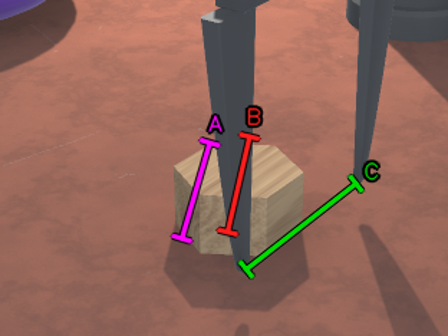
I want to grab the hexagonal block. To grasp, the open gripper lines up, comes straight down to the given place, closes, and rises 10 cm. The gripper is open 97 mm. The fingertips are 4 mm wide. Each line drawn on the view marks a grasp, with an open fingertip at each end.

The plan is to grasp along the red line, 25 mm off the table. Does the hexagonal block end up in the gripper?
Yes.
